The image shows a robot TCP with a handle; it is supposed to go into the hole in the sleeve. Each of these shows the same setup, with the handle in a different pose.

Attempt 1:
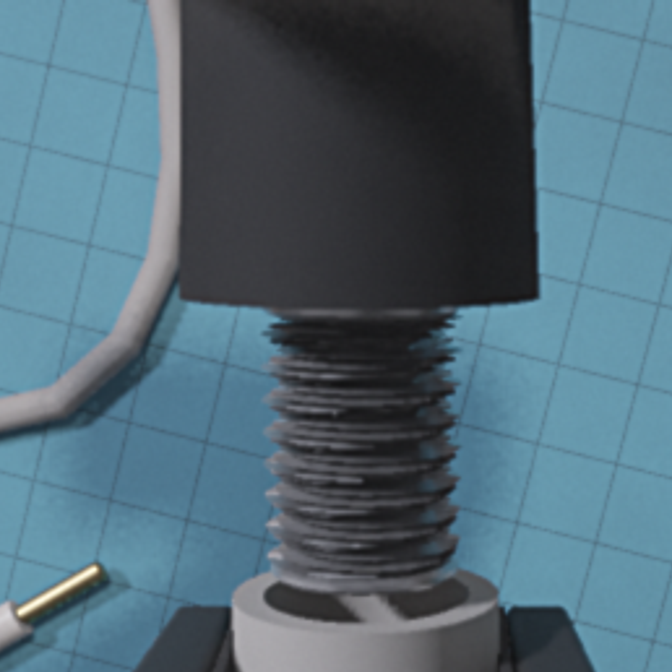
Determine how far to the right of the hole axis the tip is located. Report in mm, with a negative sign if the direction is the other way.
-0.1

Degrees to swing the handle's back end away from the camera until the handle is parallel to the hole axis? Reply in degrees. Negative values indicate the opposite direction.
0

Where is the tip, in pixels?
[364, 571]

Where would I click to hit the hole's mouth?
[366, 592]

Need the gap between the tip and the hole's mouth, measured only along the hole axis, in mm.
2.0 mm

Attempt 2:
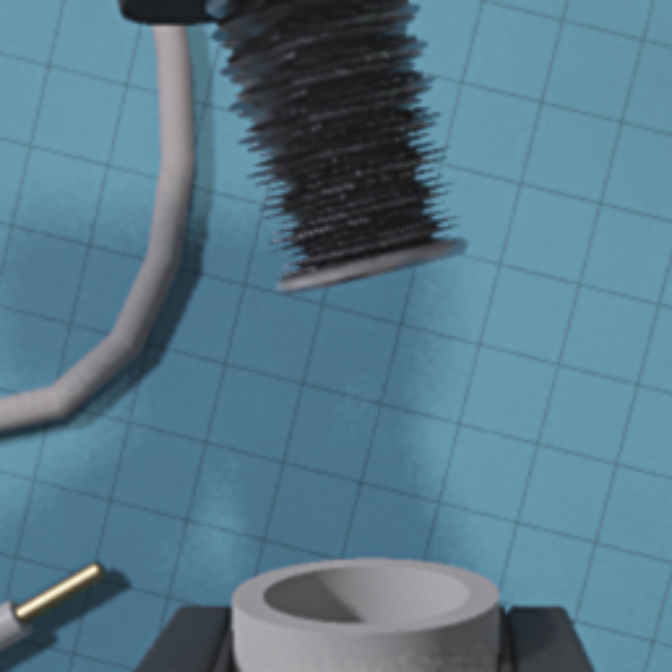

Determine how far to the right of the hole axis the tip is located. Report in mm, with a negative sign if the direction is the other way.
1.0

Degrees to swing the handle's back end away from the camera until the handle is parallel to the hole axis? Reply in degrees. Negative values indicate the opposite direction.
-1

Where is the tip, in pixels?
[374, 273]

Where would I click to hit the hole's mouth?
[366, 592]

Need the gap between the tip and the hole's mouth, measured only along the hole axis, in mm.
25.6 mm

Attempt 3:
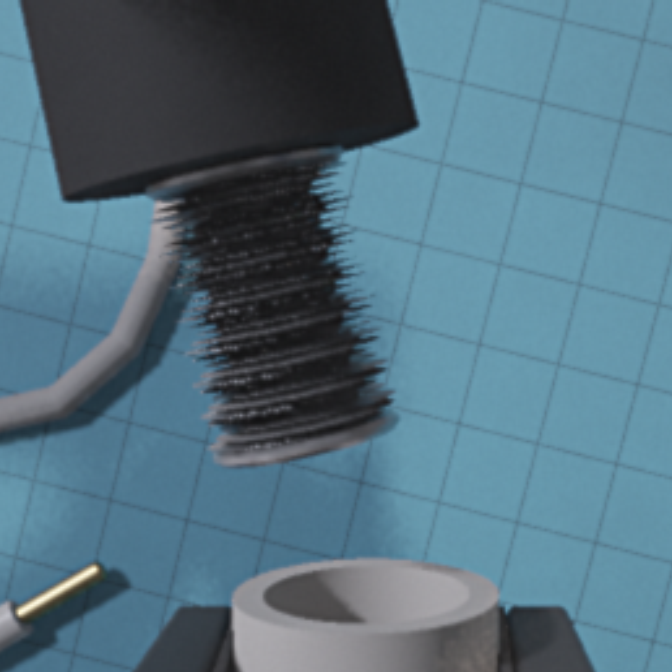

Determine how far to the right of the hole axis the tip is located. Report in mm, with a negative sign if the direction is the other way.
-4.4

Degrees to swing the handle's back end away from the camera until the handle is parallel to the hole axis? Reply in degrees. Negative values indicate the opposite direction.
-2

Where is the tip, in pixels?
[308, 444]

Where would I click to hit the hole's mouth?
[366, 592]

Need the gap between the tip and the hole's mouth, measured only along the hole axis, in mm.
12.2 mm

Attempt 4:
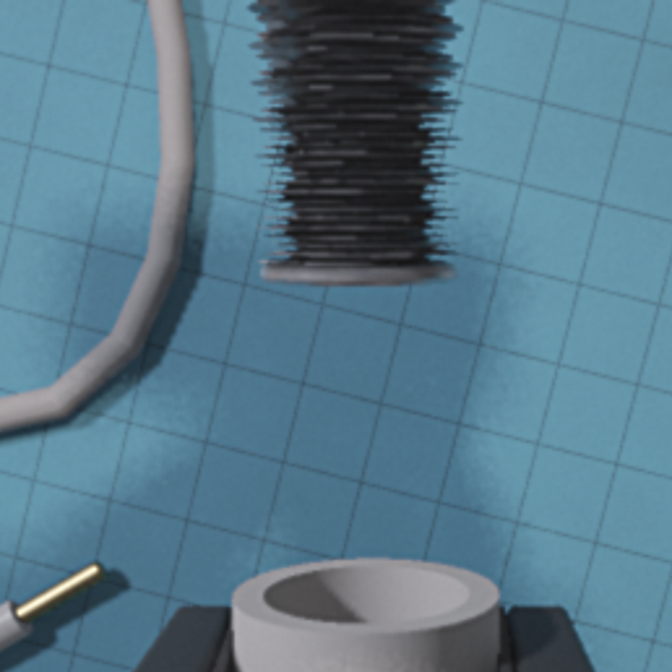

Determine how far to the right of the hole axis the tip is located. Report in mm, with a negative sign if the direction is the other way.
-0.1

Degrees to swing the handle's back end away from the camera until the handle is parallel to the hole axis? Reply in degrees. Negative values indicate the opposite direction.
0

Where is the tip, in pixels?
[360, 280]

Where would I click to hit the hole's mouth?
[366, 592]

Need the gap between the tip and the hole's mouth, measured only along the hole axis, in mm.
25.2 mm

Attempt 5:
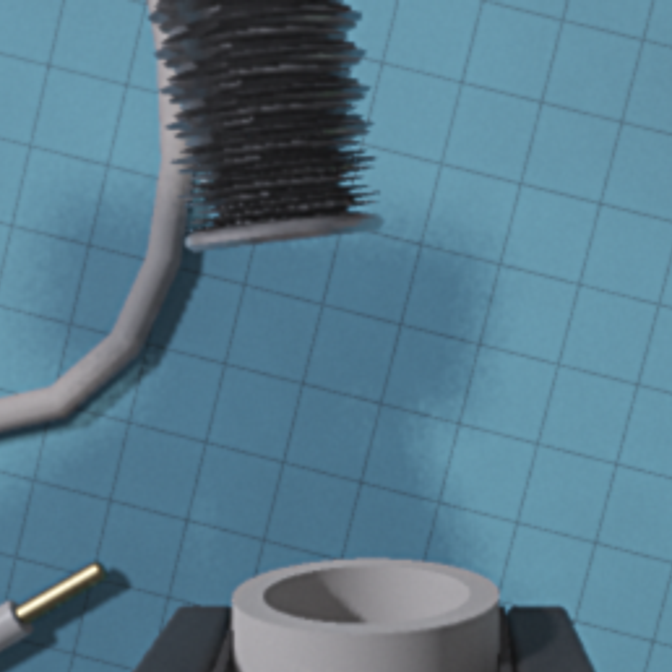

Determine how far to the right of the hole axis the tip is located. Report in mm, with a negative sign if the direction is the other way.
-5.7

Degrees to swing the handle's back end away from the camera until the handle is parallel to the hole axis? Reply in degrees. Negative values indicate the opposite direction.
-2

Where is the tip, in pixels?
[286, 240]

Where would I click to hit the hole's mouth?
[366, 592]

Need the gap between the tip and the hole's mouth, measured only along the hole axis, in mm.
28.1 mm

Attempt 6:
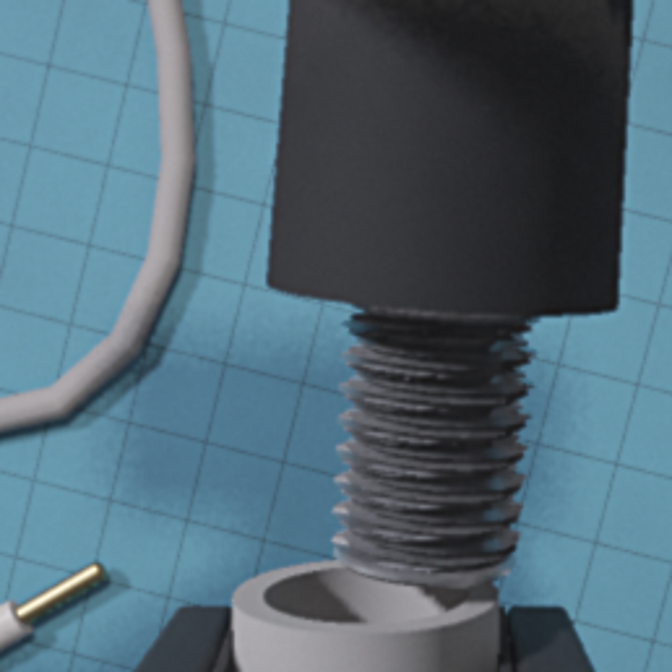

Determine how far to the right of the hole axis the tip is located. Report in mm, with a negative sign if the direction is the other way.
4.9

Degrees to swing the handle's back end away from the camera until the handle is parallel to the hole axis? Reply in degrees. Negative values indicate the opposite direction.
2

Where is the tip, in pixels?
[425, 561]

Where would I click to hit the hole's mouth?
[366, 592]

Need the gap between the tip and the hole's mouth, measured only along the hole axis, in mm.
2.1 mm

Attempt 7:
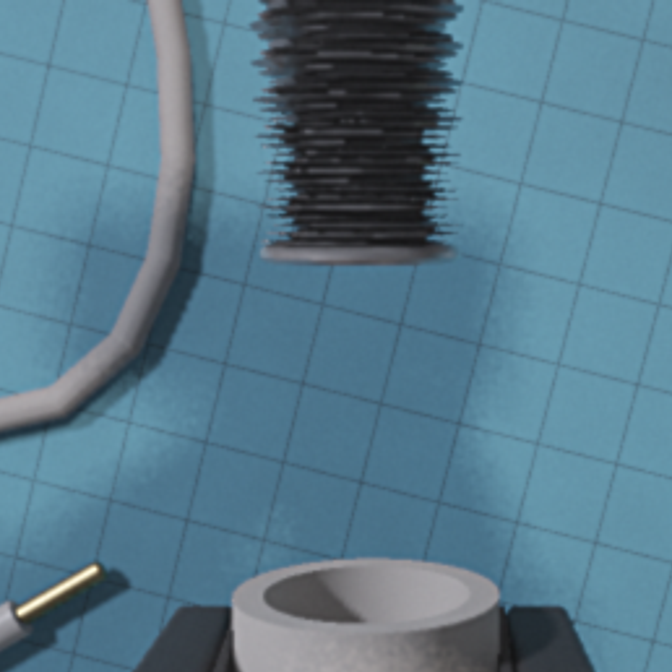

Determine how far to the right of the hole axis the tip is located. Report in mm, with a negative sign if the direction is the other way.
0.0

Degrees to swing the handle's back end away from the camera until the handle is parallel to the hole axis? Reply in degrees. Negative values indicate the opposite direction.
0

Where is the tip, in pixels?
[361, 261]

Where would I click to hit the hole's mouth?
[366, 592]

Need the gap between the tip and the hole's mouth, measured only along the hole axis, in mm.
26.6 mm
